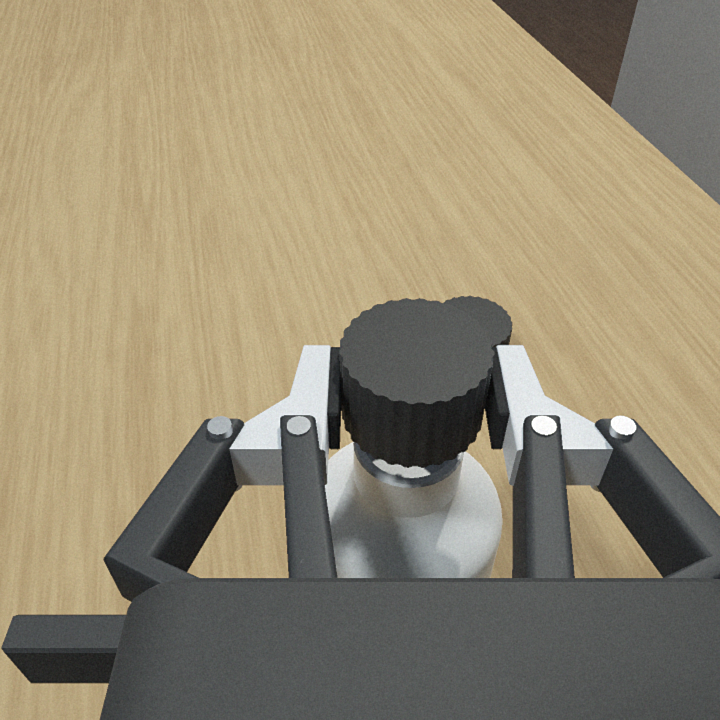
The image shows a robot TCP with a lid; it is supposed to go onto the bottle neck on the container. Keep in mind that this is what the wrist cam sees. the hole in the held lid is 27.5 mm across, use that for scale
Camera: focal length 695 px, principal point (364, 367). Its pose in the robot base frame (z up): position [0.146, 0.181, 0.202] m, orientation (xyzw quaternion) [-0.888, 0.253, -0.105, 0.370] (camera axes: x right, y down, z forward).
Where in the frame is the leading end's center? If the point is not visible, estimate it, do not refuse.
(411, 411)
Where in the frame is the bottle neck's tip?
(408, 440)
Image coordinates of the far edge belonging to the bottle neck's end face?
(411, 401)
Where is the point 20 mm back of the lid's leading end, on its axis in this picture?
(416, 347)
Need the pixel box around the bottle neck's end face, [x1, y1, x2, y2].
[355, 401, 462, 484]
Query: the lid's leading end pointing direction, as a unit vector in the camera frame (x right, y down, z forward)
[0.00, 0.71, 0.70]
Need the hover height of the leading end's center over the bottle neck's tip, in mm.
12.7 mm
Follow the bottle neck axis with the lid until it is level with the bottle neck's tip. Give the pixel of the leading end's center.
(409, 446)
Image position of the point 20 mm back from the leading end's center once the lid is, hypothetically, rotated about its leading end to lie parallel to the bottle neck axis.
(416, 347)
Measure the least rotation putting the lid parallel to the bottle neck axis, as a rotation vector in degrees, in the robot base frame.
[0, 0, 0]
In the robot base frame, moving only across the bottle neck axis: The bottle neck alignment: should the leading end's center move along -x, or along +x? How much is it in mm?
+x, 1.0 mm
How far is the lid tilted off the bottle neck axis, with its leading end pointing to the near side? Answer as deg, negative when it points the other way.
0
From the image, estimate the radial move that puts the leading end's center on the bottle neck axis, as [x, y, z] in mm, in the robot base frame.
[1.0, 1.6, 0.0]
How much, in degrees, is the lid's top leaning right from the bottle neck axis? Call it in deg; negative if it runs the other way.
0
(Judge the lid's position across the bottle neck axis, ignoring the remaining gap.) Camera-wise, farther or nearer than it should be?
Nearer
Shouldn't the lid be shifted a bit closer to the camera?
No
